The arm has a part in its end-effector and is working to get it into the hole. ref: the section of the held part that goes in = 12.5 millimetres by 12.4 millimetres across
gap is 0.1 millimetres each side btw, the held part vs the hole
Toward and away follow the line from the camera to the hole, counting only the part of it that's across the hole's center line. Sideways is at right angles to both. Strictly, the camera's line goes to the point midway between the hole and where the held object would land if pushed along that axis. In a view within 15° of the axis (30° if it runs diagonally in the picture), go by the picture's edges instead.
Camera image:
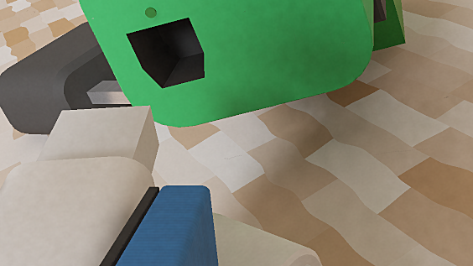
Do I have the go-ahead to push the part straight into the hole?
Not yet. Tilt the part's tail end 8° left and 4° to the near side, pivoting on its tip. Turn it 15° counterclockwise, as seen from its tail end. Then guide it straight in.
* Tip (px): [115, 139]
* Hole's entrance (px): [170, 54]
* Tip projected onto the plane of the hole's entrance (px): [170, 54]
